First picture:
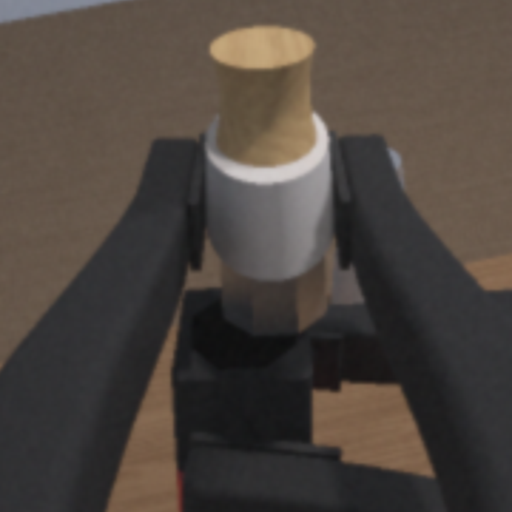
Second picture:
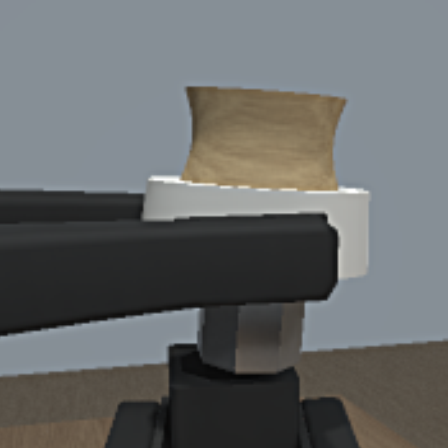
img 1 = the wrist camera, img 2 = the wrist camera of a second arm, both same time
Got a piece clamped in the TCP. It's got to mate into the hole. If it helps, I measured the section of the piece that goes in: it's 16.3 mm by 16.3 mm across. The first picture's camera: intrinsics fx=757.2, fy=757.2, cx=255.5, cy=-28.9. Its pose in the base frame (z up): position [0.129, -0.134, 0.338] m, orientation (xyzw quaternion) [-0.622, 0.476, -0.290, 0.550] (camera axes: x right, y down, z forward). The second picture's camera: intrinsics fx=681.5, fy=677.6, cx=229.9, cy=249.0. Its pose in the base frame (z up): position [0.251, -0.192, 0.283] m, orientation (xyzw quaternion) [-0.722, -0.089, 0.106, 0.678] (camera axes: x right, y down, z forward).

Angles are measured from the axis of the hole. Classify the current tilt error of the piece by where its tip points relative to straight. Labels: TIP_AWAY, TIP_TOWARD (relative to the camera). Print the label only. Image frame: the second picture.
TIP_TOWARD
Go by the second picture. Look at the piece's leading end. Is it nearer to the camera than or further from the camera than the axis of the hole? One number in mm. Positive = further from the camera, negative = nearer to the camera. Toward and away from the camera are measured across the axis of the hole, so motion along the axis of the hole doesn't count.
-4.7
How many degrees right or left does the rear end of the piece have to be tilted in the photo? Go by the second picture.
5° left.
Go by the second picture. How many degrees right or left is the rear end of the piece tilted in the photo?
5° right.
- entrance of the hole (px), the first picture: (243, 329)
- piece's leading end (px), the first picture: (274, 305)
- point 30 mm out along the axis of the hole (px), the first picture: (237, 156)
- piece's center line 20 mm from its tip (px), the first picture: (268, 187)
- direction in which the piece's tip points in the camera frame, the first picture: [0.05, 0.99, 0.15]
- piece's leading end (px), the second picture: (247, 356)
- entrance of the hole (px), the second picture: (229, 361)
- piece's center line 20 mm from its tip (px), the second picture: (256, 238)
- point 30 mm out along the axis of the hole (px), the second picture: (225, 189)
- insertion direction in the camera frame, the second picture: [0.02, 0.98, 0.20]
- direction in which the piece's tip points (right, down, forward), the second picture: [-0.07, 0.98, 0.16]
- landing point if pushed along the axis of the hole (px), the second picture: (247, 371)
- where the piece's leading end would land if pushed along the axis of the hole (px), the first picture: (274, 318)
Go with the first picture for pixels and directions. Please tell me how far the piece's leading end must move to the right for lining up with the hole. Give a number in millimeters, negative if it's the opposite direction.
-5.1
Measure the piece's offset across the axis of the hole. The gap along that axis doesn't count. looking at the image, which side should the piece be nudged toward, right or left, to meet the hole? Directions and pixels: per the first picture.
left
